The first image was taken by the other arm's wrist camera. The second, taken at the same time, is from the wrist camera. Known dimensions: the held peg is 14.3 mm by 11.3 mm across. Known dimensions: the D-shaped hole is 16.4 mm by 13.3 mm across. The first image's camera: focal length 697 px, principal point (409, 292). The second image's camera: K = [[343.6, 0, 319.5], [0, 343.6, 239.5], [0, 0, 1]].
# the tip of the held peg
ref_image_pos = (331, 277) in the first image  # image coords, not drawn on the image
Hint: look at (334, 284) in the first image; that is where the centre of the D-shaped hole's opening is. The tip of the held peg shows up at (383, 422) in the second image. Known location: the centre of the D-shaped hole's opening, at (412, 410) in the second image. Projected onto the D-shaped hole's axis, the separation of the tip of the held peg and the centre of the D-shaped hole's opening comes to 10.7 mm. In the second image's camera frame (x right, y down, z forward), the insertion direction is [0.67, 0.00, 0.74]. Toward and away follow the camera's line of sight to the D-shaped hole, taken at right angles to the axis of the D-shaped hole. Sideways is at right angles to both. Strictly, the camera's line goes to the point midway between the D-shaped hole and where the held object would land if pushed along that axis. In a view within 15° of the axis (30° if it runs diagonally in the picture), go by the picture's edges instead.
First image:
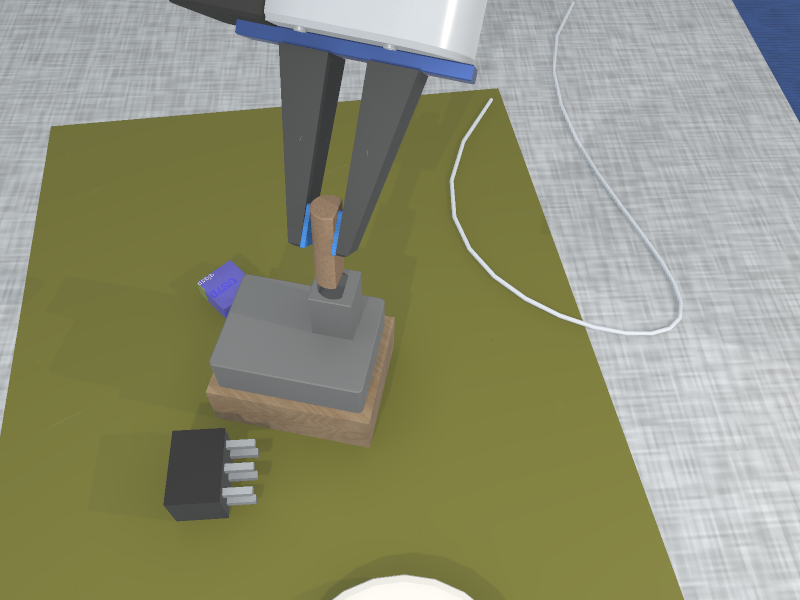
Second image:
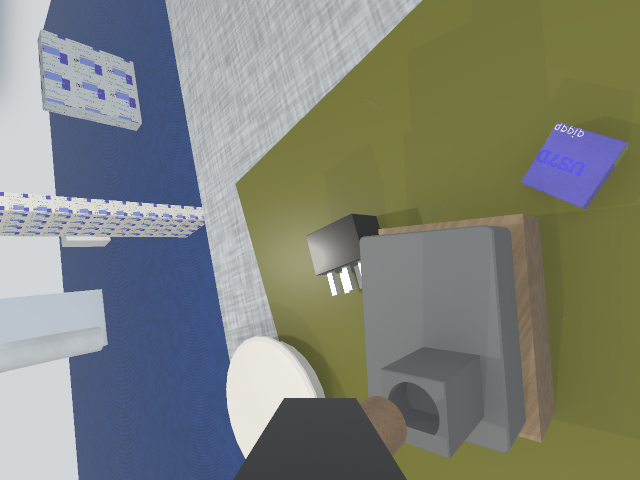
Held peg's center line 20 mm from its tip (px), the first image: (329, 247)
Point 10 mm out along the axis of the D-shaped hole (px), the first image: (333, 272)
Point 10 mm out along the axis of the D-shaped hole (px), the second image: (395, 424)
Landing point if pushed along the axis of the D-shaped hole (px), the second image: (402, 407)
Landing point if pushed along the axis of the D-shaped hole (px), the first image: (332, 290)
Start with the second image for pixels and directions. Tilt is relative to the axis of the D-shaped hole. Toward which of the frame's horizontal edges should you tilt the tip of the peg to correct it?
Toward the bottom edge
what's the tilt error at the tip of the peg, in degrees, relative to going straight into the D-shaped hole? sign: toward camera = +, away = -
-3°
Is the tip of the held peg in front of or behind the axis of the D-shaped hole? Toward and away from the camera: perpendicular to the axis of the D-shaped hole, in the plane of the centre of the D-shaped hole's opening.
Behind
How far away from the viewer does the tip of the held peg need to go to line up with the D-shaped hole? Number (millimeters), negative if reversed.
-2.5
